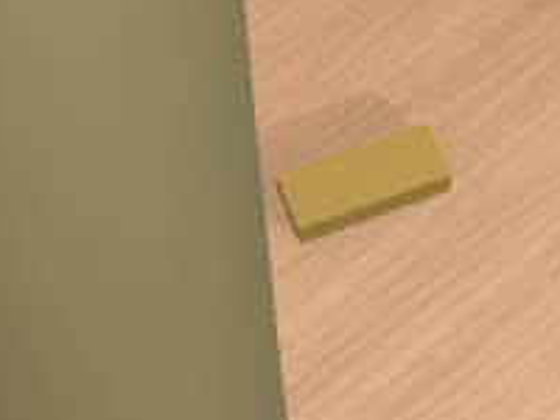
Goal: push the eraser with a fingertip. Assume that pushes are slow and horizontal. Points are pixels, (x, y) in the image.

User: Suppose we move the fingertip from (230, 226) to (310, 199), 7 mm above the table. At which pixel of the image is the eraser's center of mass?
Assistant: (363, 182)

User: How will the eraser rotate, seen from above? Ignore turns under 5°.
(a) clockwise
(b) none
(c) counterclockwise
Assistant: b
